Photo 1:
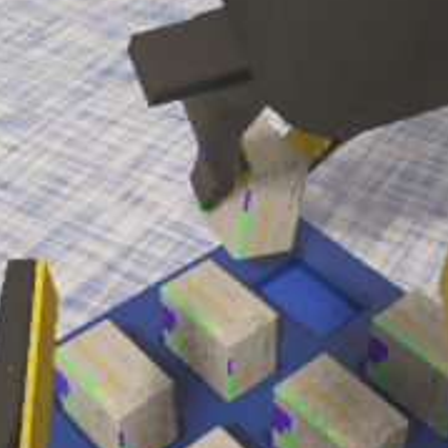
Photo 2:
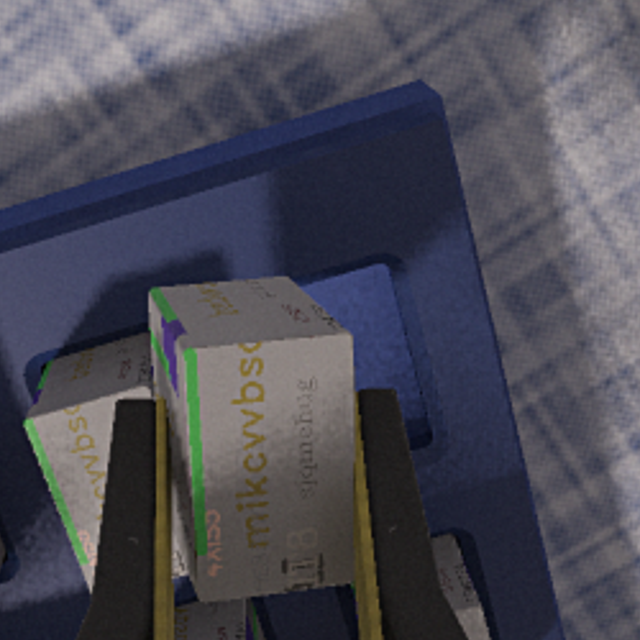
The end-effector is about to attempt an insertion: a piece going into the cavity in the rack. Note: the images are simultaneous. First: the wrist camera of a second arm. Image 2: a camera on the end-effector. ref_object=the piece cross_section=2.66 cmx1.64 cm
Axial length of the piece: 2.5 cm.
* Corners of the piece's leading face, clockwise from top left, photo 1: (189,201), (244,193), (292,249), (234,260)
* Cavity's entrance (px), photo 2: (352,378)
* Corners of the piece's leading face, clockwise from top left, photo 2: (147,288), (290,275), (296,491), (162,507)
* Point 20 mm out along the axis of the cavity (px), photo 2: (368,434)
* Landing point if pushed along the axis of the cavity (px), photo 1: (240,292)
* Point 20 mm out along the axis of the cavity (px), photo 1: (312,235)
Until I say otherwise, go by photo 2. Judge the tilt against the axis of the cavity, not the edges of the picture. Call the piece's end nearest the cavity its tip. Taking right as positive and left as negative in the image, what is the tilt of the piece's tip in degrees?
-11°
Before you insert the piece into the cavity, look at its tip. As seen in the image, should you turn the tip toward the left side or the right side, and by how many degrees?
The right side, 11 degrees
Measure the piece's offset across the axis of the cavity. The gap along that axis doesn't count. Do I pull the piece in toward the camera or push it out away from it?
Push it out away from the camera, 10 mm.
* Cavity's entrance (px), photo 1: (308,290)
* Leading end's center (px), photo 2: (225,394)
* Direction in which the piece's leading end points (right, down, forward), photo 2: [-0.19, -0.34, 0.92]
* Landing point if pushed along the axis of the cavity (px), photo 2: (224,329)
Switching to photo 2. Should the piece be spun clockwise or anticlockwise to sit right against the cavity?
anticlockwise
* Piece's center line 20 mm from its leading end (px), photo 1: (251,157)
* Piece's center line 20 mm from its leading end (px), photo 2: (263,454)
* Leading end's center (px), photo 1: (239,225)
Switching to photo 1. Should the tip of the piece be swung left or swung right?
It should be swung right.
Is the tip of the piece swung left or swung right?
It's swung left.
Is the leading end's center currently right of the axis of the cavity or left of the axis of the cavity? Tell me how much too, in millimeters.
Left, 19 mm
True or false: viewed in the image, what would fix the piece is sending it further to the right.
True
